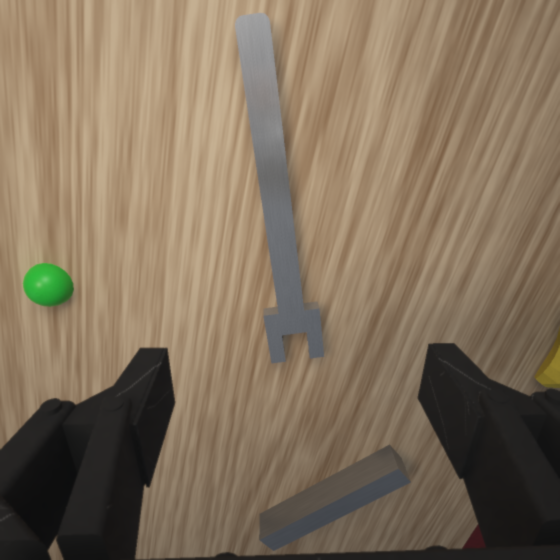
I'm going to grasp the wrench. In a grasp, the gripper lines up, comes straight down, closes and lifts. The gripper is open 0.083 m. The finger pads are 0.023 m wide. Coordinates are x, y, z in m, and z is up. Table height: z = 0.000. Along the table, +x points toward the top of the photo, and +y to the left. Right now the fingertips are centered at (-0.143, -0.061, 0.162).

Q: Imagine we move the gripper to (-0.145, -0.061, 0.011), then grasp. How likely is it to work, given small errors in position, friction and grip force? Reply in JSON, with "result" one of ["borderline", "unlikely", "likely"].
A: {"result": "borderline"}

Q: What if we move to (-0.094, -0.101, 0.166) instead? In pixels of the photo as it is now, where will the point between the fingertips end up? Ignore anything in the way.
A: (450, 236)

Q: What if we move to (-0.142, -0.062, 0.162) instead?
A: (299, 372)
